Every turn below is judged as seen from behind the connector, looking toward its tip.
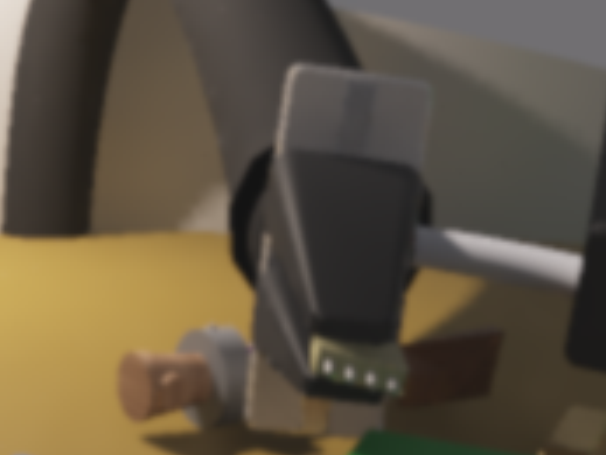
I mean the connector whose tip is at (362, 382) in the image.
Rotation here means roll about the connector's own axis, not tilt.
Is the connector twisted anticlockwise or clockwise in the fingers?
Anticlockwise
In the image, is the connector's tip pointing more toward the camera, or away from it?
Toward
